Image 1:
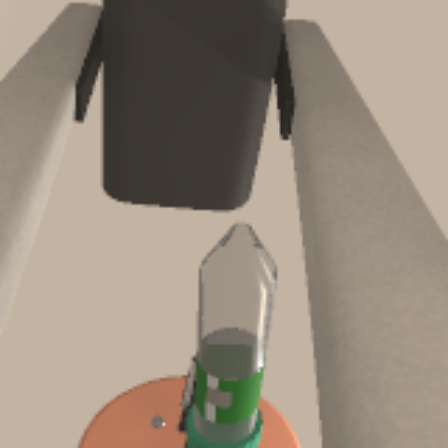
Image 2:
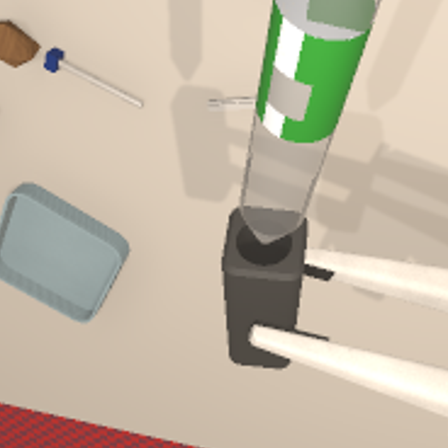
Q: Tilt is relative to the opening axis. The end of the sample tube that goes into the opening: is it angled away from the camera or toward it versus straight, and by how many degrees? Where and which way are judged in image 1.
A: Away from the camera, 7°
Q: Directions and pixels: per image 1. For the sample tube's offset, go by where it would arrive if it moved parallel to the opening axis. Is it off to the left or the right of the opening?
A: right
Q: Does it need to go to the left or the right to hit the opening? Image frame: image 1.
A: left
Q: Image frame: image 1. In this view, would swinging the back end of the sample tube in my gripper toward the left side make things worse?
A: No
